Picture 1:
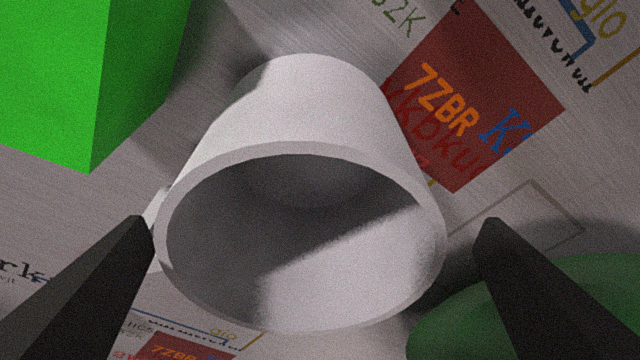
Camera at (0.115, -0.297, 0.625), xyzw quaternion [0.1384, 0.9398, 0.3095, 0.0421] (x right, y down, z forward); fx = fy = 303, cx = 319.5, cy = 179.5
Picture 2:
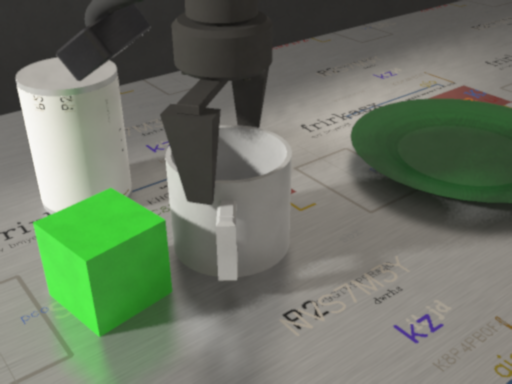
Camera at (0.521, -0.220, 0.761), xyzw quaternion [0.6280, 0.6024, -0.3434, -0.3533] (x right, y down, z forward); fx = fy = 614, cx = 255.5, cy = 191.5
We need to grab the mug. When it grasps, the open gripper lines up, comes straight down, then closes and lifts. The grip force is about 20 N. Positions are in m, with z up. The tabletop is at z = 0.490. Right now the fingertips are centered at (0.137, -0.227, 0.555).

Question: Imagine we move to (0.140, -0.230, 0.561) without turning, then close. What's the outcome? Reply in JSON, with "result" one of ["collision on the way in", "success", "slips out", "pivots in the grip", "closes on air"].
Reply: {"result": "success"}

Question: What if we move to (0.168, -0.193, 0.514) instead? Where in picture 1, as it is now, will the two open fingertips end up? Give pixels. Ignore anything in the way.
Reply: (171, 230) and (381, 231)

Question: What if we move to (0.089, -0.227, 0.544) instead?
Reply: (290, 178) and (614, 180)

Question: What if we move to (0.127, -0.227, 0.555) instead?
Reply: (177, 225) and (511, 226)

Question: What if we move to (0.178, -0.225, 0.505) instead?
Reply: (123, 176) and (347, 177)

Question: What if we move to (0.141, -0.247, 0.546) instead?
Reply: (112, 172) and (455, 174)

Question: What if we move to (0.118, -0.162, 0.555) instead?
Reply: (275, 321) and (520, 321)

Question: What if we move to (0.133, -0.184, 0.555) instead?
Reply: (220, 299) and (485, 300)
